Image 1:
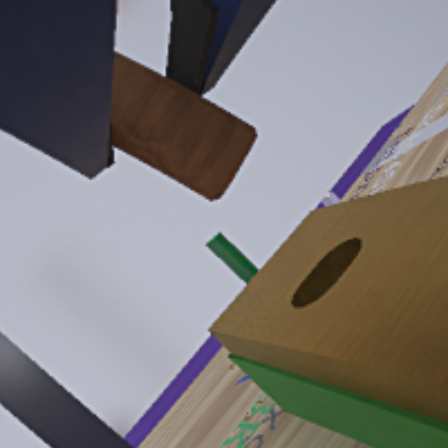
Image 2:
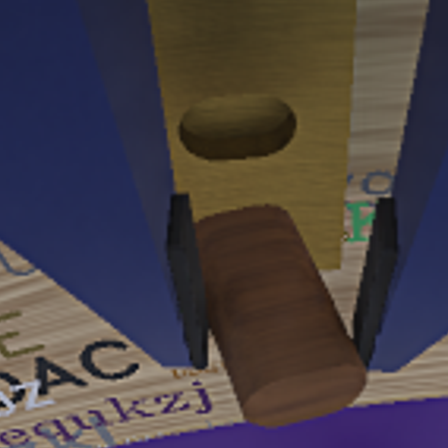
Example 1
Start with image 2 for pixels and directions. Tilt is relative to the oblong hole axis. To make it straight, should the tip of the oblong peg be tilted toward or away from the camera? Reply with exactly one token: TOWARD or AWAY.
AWAY
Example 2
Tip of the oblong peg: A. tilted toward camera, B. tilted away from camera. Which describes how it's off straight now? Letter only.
A
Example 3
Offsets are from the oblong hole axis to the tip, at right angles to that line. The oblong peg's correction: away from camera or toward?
Toward the camera.
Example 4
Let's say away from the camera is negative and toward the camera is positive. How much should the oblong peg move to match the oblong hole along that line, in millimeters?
+2 mm
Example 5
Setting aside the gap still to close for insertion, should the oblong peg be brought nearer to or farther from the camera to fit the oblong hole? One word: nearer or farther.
nearer
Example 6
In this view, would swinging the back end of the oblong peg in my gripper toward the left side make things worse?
No
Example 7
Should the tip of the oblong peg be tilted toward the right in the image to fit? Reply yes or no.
yes
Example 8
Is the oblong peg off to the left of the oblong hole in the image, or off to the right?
It's off to the left.
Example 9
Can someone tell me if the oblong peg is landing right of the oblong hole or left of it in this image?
It's landing left of it.
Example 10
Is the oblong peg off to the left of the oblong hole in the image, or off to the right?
It's off to the left.
